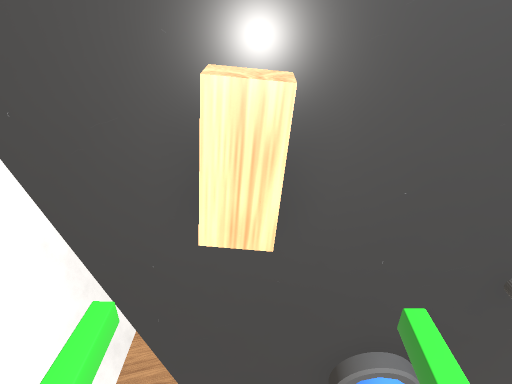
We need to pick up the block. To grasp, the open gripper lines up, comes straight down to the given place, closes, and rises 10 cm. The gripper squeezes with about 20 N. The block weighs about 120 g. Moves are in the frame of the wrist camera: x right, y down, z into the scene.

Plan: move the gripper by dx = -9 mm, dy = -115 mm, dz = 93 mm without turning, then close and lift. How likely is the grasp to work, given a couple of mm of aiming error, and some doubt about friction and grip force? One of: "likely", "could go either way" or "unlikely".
unlikely
